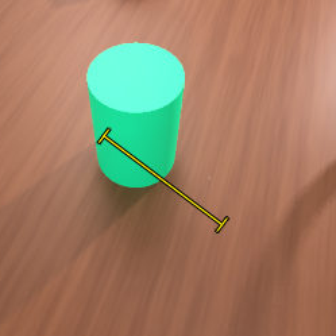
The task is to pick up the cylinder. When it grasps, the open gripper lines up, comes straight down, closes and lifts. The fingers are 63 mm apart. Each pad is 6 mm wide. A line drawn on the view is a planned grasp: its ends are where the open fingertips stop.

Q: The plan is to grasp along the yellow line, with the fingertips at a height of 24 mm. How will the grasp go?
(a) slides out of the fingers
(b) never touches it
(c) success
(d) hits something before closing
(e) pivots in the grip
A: d
